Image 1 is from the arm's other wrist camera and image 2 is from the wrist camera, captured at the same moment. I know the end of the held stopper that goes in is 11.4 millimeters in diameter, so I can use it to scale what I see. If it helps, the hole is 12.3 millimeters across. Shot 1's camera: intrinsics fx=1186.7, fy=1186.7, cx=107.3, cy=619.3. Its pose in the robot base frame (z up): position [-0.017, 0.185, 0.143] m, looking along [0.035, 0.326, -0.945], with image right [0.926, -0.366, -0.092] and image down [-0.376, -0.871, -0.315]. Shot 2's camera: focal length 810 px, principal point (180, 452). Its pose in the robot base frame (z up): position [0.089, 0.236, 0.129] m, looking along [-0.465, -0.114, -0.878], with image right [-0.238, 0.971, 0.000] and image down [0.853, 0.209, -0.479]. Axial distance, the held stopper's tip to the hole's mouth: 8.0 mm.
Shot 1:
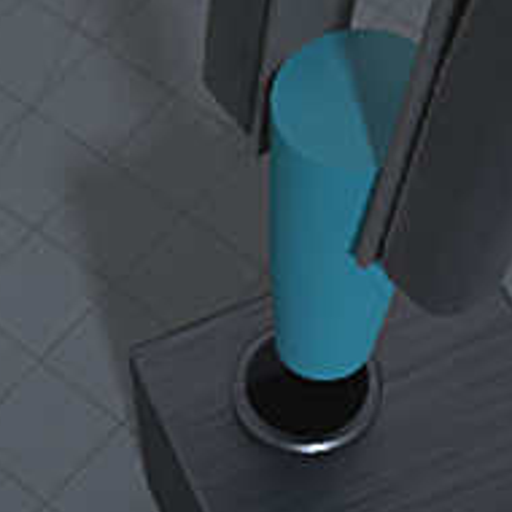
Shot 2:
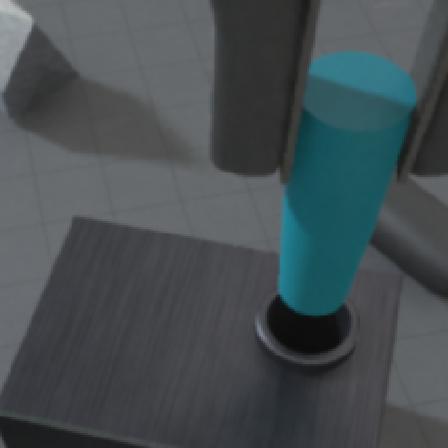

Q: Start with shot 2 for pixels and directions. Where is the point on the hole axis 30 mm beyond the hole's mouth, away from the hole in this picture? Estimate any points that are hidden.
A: (346, 150)

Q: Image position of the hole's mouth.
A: (308, 319)

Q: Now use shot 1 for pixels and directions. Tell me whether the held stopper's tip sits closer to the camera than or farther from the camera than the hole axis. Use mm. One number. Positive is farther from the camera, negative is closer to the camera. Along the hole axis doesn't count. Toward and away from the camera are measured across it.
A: 0.3

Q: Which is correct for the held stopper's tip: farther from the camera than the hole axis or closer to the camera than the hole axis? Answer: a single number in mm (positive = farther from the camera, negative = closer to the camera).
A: 0.3

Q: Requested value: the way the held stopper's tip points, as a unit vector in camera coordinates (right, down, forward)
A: [0.09, 0.31, 0.95]

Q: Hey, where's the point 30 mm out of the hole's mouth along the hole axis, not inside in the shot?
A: (332, 180)

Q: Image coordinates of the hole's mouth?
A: (306, 381)

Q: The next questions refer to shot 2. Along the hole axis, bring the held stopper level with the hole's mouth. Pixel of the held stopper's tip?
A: (305, 324)

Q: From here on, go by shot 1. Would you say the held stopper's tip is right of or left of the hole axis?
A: right

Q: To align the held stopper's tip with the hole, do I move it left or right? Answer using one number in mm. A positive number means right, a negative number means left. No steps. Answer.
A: -1.1

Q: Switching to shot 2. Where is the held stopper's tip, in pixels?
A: (313, 288)

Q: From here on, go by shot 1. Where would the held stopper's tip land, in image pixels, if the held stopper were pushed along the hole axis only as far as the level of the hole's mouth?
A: (317, 379)

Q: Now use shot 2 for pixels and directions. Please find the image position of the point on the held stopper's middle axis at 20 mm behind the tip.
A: (338, 170)

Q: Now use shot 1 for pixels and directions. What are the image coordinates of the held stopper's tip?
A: (324, 336)

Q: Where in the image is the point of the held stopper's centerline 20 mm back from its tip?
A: (345, 196)
